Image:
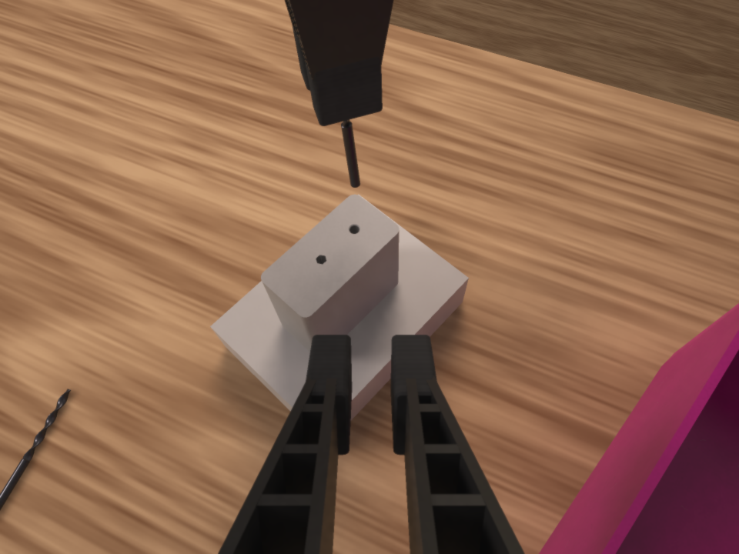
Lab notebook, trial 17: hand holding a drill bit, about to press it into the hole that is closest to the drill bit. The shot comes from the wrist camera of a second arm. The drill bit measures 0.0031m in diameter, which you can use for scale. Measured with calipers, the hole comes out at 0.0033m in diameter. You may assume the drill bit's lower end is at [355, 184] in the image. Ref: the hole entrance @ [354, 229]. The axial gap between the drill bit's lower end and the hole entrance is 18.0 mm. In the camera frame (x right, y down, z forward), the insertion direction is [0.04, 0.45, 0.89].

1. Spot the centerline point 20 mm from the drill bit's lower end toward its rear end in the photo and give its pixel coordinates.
[347, 133]

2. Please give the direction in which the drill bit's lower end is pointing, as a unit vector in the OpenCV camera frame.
[0.08, 0.57, 0.82]

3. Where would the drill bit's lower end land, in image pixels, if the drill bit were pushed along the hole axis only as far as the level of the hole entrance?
[358, 217]

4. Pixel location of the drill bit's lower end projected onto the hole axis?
[350, 197]

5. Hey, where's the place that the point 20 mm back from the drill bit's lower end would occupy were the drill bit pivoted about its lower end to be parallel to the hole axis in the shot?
[351, 141]

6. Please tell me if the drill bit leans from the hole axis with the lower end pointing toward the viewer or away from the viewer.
Toward

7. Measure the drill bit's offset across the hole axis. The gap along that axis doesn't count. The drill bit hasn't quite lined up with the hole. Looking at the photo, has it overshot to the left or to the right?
It has overshot to the right.

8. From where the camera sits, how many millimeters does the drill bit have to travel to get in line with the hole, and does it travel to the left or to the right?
1.9 mm, to the left

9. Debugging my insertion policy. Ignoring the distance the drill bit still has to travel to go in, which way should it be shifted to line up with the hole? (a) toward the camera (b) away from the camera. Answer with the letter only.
a

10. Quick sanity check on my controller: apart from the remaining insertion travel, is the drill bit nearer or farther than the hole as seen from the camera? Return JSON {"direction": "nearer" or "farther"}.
{"direction": "farther"}

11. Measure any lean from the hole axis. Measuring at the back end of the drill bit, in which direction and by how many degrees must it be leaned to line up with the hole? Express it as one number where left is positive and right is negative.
-2°

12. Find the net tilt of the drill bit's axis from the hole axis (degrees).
9°
